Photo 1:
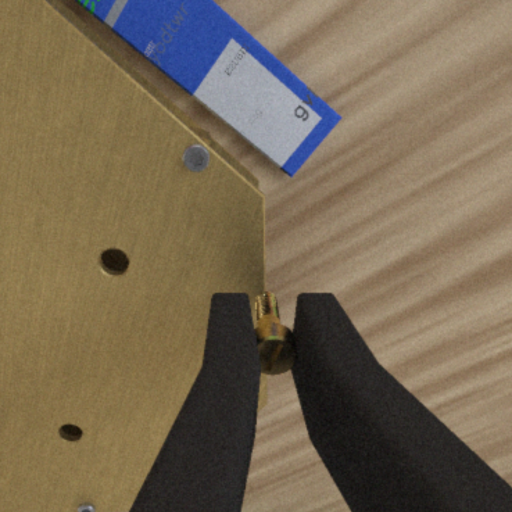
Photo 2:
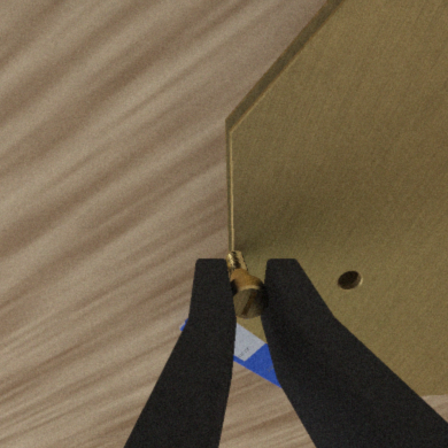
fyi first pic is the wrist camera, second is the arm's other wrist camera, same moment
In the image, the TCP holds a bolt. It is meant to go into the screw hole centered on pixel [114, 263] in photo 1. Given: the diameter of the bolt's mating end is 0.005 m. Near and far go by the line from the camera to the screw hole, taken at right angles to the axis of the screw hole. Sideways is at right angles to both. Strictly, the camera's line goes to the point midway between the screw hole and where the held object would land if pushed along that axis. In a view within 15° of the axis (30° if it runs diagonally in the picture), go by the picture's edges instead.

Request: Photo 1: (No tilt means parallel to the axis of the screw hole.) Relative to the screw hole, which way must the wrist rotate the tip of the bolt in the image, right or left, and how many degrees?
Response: Left, 2.9 degrees
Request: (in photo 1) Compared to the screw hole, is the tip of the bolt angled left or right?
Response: Right.
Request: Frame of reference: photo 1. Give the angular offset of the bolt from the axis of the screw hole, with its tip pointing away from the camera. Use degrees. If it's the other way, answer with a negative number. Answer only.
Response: -1.4
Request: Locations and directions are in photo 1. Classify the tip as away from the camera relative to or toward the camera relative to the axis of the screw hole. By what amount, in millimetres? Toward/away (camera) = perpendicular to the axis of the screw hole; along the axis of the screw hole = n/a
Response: 7.6 mm away
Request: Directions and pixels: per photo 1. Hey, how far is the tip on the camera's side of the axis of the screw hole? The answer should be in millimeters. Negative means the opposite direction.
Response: -7.6
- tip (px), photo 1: (265,300)
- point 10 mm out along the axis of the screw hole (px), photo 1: (106,283)
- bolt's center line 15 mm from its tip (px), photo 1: (270,337)
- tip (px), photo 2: (234,257)
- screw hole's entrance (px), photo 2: (350,281)
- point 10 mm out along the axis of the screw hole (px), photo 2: (362,301)
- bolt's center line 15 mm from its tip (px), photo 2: (243,287)
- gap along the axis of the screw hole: 1.5 mm
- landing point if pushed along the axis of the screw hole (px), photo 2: (233,255)
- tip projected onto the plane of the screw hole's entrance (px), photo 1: (264,297)
